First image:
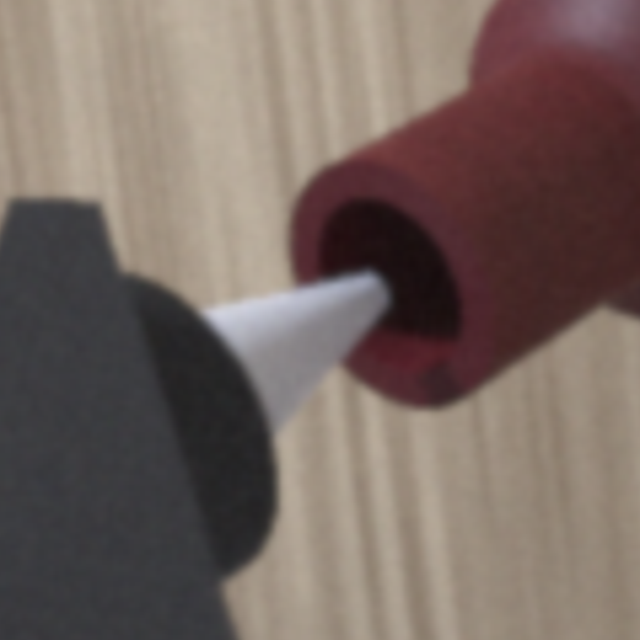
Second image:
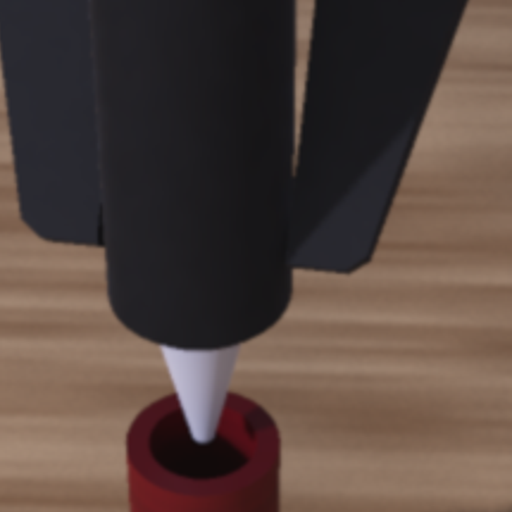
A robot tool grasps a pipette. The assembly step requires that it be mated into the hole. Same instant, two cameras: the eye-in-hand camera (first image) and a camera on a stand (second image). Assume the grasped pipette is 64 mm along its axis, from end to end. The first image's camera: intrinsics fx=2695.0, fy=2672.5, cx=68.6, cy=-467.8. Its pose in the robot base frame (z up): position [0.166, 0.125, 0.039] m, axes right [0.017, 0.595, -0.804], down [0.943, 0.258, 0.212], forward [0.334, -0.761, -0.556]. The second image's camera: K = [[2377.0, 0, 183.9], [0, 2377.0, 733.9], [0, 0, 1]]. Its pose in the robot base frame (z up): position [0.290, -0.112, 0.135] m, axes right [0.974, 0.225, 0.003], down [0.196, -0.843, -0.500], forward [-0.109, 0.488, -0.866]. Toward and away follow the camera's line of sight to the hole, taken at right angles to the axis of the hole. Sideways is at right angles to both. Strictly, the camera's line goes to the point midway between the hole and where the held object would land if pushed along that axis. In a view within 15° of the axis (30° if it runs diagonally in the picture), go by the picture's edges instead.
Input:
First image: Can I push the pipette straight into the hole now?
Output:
Yes. It's lined up and straight, so guide it straight in.
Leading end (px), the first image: (373, 292)
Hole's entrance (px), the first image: (388, 285)
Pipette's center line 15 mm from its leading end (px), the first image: (201, 397)
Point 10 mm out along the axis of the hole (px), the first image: (276, 352)
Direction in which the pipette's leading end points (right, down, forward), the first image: [0.70, -0.19, 0.69]
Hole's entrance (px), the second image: (203, 441)
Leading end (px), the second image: (203, 434)
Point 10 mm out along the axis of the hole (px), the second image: (200, 365)
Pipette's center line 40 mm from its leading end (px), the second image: (195, 92)
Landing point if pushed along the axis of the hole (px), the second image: (203, 442)
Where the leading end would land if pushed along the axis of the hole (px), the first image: (385, 285)
